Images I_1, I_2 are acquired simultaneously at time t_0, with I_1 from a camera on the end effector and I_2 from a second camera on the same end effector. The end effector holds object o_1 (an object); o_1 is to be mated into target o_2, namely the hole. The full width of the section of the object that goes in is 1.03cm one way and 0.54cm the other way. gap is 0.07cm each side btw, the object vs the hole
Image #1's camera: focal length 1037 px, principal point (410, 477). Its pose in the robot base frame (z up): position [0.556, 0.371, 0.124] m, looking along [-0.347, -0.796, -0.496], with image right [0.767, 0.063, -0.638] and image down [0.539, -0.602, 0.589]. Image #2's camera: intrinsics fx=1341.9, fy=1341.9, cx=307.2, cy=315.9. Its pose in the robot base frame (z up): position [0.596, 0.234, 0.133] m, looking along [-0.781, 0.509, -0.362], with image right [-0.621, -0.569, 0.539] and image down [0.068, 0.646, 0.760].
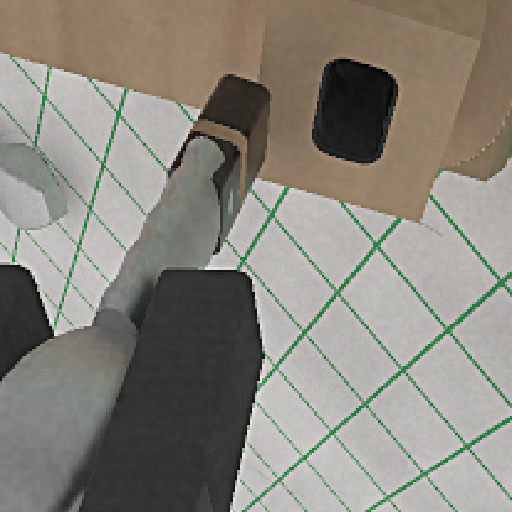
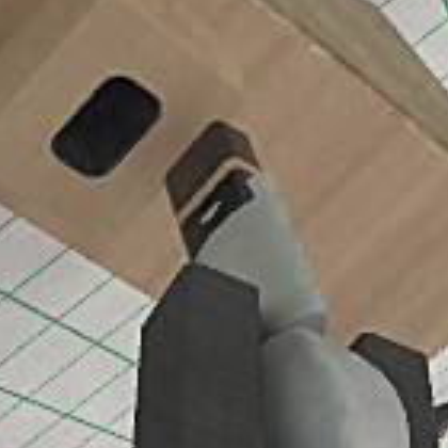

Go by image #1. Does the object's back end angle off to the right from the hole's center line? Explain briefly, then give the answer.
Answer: Tip at (244, 117)
30 mm back along its center line: (132, 329)
If it were straight, that would be at (168, 341)
The difference has a component of 37.6 px to the left
At about 11.59 px/mm, that's 37.6 / 11.59 = 3.2 mm
Its back end leans asin(3.2 / 30) = 6° that way, so its tip points to the right
=> No

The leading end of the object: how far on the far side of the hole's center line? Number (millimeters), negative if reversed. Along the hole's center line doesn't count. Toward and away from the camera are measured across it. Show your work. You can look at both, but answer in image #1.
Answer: Image #1: tip at (244, 117), hole at (353, 114)
Image #2: tip at (205, 158), hole at (106, 128)
Let g be the gap along the axis, d the offset away from image #1's camera, and s the offset to the right in image #1
s ≈ -10.5 mm
In image #1 it looks 3.6 mm out along the axis: 0.66 g + 0.75 d + 0.05 s = 3.6
In image #2 it looks 4.9 mm out along the axis: 0.5 g - 0.52 d - 0.69 s = 4.9
Solving: g = 0.5 mm, d = 5.0 mm
=> 5.0

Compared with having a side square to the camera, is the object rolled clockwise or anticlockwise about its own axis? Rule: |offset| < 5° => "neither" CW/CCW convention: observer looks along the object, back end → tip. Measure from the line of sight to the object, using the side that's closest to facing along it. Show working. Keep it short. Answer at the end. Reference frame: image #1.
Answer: Across its tip, its midline runs from (221, 110) to (268, 125)
Square to the camera, that would run from (222, 104) to (266, 131)
So it's rolled about 19° anticlockwise
=> Anticlockwise

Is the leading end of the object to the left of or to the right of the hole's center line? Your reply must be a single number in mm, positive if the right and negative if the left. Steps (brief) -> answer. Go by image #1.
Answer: Tip at (244, 117), hole at (353, 114)
Gap along the axis ≈ 0.6 mm
Pushed straight in, it lands at (246, 114)
Its miss has a component of 103.1 px to the left
Scale that way ≈ 9.86 px/mm
Offset = 103.1 / 9.86 = 10.5 mm
=> -10.5

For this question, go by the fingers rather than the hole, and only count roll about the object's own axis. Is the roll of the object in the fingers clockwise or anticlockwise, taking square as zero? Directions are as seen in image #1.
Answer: Clockwise
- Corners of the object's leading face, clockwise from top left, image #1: (222, 71), (271, 87), (265, 160), (220, 146)
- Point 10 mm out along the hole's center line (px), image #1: (335, 182)
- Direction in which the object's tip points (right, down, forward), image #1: [0.25, -0.81, 0.53]
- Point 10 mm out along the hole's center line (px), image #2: (114, 176)
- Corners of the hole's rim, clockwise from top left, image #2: (116, 72), (165, 107), (97, 180), (47, 148)
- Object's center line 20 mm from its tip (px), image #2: (247, 271)
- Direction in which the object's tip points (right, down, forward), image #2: [-0.27, -0.66, 0.71]
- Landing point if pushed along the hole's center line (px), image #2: (204, 155)

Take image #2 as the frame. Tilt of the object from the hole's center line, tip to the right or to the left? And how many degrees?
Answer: 4° left
